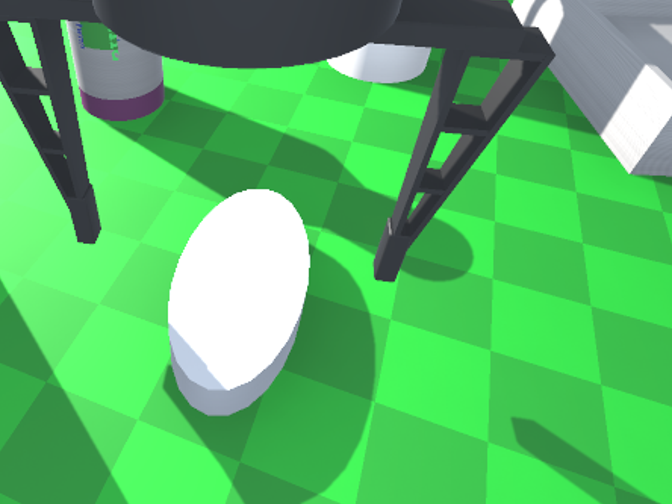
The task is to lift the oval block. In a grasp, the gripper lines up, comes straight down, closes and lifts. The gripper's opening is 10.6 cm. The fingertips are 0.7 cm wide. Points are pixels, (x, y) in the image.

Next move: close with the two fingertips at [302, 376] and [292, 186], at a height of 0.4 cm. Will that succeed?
No
